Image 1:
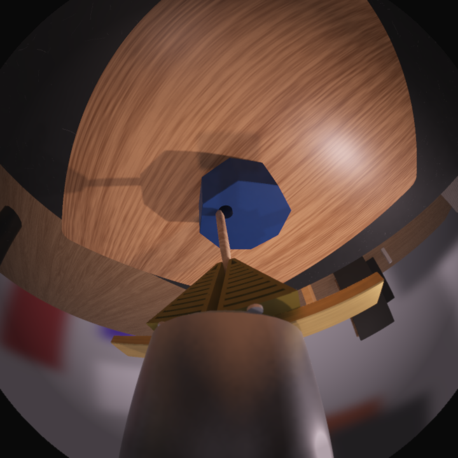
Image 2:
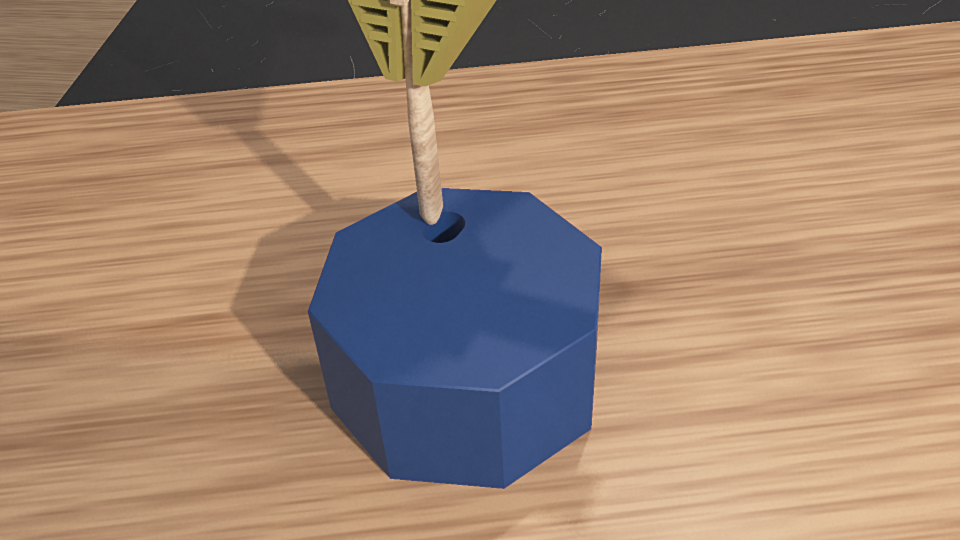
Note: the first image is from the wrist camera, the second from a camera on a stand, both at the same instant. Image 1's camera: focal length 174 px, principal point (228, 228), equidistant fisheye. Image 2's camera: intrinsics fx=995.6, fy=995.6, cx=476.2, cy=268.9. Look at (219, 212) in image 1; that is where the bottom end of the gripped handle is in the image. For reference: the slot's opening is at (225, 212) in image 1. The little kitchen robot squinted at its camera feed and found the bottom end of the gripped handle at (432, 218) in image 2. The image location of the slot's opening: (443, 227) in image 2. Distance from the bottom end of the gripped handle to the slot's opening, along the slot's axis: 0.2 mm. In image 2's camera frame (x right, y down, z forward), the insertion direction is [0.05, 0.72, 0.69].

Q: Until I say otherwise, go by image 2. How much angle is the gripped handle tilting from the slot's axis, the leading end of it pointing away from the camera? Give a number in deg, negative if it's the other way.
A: 0
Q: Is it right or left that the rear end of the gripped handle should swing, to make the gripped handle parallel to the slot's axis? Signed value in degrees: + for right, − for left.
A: 0
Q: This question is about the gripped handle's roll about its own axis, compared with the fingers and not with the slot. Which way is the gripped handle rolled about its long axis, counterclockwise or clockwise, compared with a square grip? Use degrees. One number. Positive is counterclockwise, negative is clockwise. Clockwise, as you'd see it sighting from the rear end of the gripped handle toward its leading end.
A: 0
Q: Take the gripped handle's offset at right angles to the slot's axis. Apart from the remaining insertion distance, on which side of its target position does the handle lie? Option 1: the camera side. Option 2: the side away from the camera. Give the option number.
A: 2
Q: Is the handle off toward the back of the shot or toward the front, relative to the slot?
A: Toward the back
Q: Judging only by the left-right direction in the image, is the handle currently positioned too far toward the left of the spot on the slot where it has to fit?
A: Yes
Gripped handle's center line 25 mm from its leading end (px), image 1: (222, 234)
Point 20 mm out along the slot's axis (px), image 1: (228, 229)
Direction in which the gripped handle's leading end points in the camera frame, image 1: [-0.13, -0.72, 0.68]
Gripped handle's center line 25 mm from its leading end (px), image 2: (425, 154)
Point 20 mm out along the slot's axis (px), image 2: (438, 175)
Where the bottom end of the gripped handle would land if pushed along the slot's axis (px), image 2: (432, 219)
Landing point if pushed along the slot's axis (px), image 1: (219, 212)
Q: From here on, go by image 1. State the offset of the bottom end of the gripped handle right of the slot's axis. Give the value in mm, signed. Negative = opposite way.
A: -5.1
